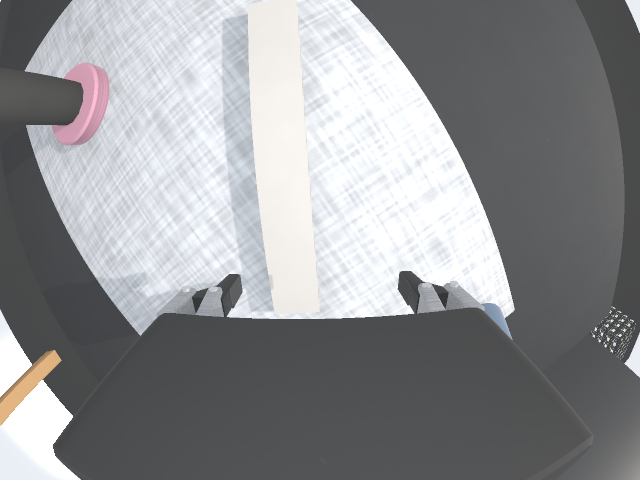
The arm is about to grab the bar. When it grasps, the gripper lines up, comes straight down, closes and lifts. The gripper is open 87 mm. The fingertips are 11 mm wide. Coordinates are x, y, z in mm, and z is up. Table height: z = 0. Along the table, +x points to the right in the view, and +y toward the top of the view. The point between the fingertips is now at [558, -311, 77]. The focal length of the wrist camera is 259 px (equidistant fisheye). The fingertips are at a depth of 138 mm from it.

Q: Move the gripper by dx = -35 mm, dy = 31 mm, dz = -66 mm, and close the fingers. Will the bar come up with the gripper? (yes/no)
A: yes

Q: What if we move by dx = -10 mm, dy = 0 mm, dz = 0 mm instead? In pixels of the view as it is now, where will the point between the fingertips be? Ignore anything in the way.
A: [301, 283]

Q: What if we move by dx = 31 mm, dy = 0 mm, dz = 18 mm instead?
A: [384, 297]

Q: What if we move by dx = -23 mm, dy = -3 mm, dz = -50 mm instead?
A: [288, 256]

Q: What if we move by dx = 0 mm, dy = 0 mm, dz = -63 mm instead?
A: [319, 247]

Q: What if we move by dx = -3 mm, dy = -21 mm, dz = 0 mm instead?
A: [315, 315]

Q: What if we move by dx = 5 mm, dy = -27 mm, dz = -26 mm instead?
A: [326, 302]

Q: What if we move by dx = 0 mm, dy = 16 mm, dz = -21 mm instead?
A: [319, 242]

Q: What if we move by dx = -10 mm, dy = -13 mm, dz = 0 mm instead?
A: [302, 304]
